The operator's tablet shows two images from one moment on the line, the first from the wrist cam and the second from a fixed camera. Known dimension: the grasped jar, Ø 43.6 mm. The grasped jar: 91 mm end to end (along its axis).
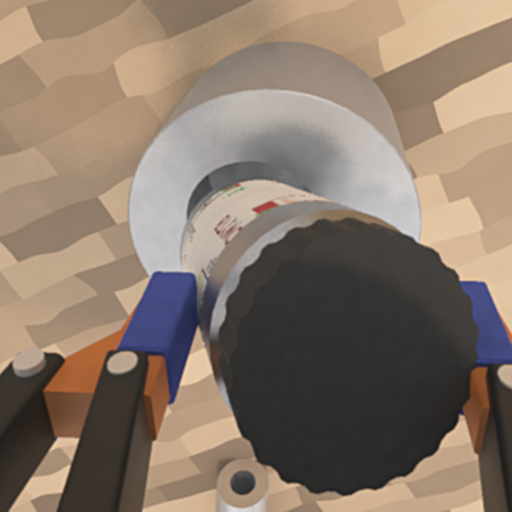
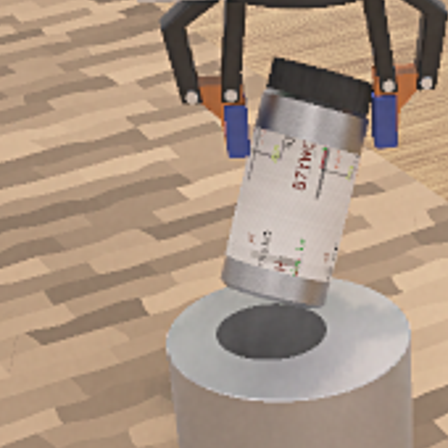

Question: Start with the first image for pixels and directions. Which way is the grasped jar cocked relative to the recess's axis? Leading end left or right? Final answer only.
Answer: left

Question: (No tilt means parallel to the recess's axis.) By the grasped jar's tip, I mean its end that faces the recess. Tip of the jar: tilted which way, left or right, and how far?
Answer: 13° to the left

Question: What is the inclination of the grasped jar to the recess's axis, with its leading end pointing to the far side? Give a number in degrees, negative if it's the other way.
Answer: 26

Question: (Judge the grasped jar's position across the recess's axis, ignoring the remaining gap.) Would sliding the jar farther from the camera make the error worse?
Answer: No

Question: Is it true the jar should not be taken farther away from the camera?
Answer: No

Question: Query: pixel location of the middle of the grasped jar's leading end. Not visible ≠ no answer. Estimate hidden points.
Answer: (250, 246)

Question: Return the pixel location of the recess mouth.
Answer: (253, 221)

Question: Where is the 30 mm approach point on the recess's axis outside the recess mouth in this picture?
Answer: (240, 275)

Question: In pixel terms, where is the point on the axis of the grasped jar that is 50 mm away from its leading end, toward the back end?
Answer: (292, 289)

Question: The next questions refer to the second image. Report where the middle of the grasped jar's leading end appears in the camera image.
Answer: (271, 295)

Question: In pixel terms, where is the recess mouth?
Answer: (271, 331)

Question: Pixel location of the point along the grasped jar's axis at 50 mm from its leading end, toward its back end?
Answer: (300, 174)

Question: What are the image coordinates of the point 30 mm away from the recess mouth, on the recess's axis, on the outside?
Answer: (266, 266)

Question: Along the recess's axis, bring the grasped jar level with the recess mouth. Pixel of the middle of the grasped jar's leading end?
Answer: (274, 330)

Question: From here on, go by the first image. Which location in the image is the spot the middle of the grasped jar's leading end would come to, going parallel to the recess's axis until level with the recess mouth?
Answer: (256, 219)

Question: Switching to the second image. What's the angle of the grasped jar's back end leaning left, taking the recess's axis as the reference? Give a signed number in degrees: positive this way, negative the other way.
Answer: -18

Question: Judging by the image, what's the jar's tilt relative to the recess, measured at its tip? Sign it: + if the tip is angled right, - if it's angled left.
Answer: -18°
